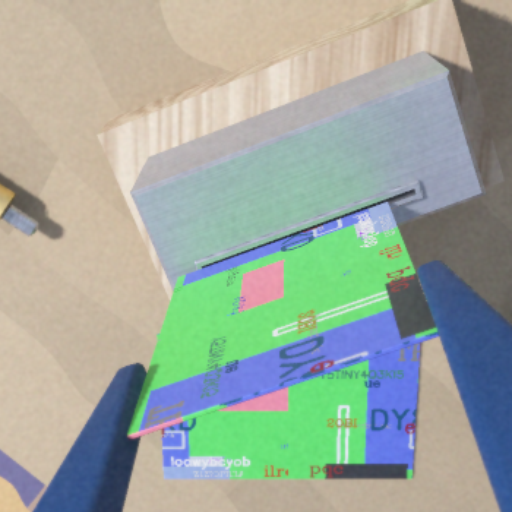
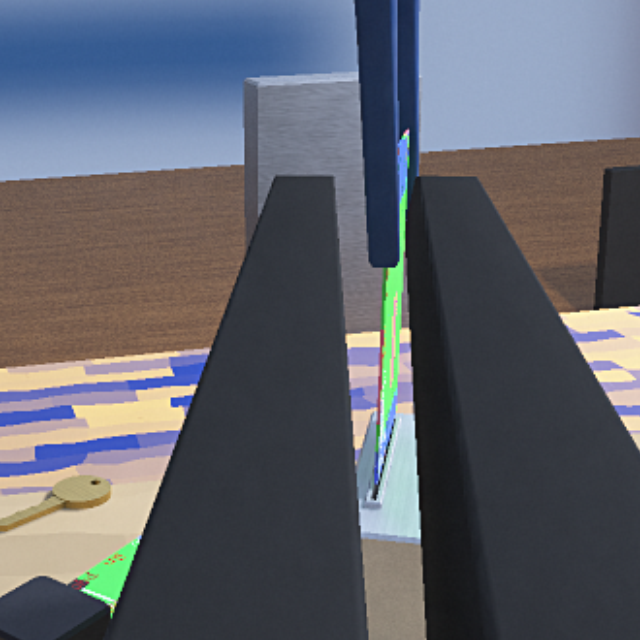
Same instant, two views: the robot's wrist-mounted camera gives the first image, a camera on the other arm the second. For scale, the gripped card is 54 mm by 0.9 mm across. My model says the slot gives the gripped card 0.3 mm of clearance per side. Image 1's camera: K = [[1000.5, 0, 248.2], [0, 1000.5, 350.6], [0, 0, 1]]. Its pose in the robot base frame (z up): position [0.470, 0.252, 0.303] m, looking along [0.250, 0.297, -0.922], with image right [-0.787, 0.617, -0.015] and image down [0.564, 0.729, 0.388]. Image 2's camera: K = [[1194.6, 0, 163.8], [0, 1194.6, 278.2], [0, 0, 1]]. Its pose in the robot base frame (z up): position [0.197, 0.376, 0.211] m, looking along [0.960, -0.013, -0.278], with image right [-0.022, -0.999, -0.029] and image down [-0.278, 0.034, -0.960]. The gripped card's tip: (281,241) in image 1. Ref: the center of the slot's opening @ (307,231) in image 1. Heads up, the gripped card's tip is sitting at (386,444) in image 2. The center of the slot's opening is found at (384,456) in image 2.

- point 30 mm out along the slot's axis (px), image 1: (312,269)
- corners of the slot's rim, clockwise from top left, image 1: (204,265), (411,189), (413,195), (206,270)
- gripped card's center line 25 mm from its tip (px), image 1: (281,273)
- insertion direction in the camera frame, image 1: [0.01, -0.39, 0.92]
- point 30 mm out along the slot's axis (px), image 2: (386,354)
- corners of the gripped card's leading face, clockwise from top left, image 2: (392,411), (395,411), (378,482), (374,482)
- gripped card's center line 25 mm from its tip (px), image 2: (389,361)
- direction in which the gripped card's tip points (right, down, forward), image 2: [0.01, 0.96, 0.27]
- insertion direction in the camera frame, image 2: [0.03, 0.96, 0.28]
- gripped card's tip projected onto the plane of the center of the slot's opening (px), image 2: (386,446)
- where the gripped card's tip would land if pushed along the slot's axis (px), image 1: (281,241)
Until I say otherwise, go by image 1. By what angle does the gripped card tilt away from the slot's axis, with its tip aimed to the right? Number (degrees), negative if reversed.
1
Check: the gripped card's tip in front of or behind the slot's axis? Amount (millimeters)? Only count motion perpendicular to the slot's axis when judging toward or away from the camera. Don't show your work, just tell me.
1.8 mm behind
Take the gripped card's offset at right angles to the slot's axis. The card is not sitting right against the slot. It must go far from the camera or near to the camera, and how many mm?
Near to the camera, by 1.8 mm.
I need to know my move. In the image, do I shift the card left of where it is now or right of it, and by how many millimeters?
Right of it, 6.4 mm
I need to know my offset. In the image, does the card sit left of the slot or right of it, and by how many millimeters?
Left of it, 6.4 mm
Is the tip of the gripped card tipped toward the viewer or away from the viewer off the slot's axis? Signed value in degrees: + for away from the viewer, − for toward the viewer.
1
